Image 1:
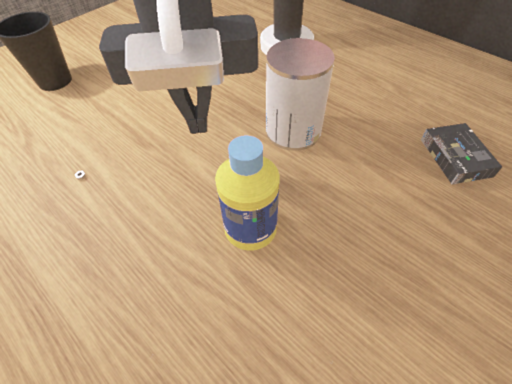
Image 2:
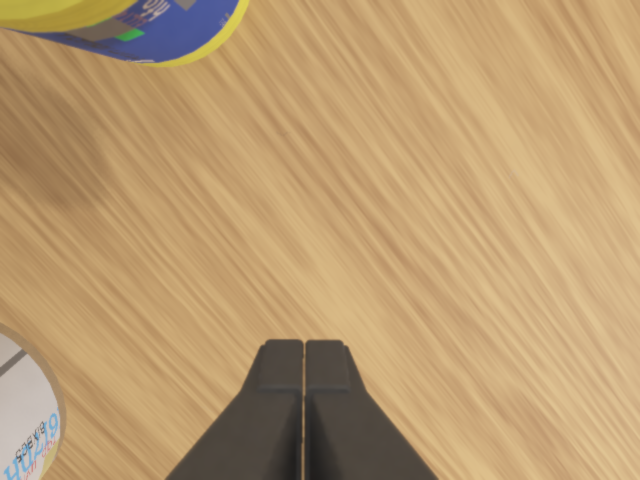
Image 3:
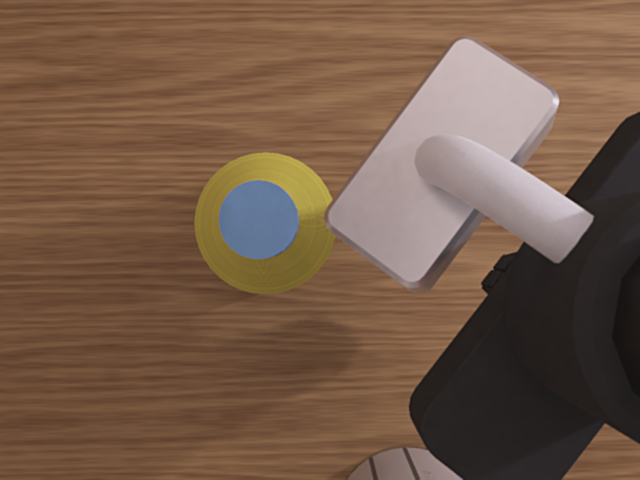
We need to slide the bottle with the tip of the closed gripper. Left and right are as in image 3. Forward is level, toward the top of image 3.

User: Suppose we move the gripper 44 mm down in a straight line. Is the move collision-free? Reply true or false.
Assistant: true
